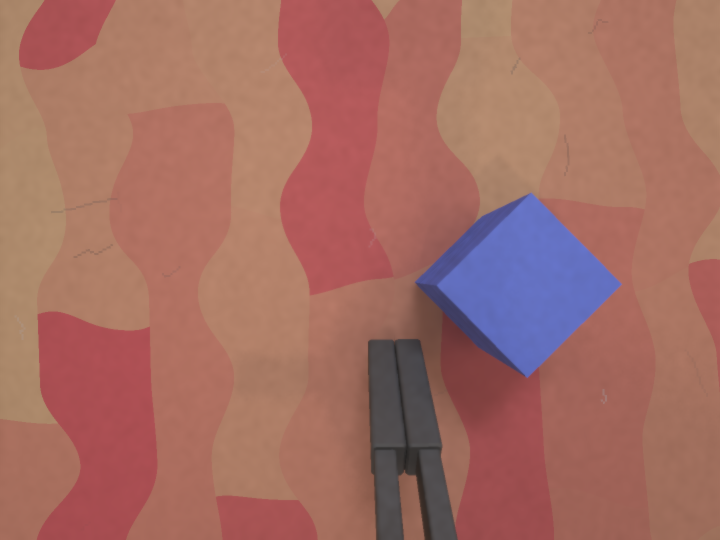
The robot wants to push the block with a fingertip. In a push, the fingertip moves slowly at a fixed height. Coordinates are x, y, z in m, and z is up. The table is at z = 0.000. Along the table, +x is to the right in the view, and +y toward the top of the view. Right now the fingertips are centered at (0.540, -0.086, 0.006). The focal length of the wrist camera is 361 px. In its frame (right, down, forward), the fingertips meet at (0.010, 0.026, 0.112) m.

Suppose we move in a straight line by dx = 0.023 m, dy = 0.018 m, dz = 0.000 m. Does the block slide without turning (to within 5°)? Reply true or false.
true
